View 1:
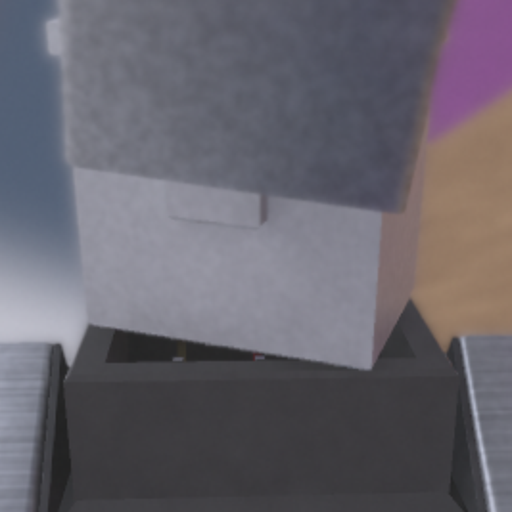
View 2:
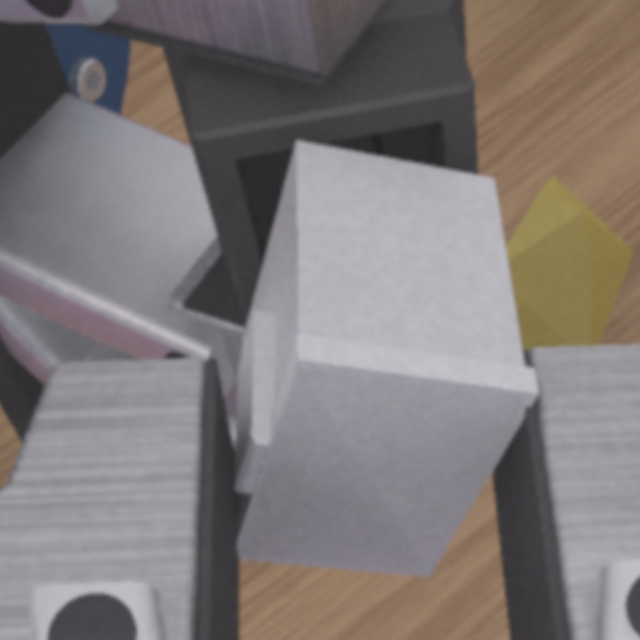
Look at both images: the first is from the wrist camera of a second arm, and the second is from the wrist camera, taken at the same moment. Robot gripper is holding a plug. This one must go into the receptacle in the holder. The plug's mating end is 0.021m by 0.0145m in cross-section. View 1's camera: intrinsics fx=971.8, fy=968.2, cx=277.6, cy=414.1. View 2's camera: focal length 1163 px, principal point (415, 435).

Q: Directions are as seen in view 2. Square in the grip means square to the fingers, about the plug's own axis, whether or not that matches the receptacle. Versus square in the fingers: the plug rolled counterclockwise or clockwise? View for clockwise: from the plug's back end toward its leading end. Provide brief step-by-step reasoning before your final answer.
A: Across its leading end, its midline runs from (267, 246) to (448, 276)
Square in the fingers, that would run from (265, 264) to (453, 259)
So it's rolled about 15° clockwise
Answer: Clockwise
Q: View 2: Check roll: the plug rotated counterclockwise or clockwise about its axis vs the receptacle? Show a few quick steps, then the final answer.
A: Across its leading end, its midline runs from (267, 246) to (448, 276)
Matched to the receptacle, that would run from (267, 271) to (453, 252)
So it's rolled about 21° clockwise
Answer: Clockwise
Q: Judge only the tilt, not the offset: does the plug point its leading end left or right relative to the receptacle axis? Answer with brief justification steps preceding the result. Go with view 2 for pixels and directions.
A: Leading end at (359, 261)
20 mm back along its center line: (371, 474)
If it were straight, that would be at (405, 468)
The difference has a component of 34.1 px left
At about 14.91 px/mm, that's 34.1 / 14.91 = 2.3 mm
Its back end leans asin(2.3 / 20) = 7° that way, so its leading end points right
Answer: Right
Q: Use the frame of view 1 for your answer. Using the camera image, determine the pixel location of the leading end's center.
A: (257, 308)
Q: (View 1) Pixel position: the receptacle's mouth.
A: (258, 325)
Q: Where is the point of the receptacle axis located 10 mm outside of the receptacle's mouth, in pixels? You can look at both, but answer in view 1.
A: (257, 193)
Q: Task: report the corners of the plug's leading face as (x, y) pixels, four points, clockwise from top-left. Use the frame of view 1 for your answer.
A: (87, 327), (169, 257), (414, 291), (370, 373)
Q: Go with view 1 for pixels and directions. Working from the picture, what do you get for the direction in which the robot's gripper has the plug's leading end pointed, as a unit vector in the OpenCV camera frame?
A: [-0.01, 0.86, 0.51]
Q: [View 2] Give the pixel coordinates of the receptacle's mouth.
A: (357, 250)
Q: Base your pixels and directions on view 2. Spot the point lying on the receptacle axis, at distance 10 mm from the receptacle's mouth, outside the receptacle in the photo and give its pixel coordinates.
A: (378, 344)
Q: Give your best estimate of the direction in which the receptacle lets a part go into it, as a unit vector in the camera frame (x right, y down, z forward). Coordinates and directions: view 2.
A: [-0.18, -0.78, 0.60]
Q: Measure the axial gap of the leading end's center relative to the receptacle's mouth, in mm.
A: 1.3
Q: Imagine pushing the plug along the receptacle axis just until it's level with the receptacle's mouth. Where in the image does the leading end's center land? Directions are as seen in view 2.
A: (357, 250)
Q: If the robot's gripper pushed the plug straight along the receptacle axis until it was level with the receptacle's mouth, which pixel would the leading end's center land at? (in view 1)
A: (258, 325)
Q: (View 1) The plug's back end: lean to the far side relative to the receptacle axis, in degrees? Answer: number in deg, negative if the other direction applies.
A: -7
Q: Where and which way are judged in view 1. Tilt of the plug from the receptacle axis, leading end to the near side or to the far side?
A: Far side
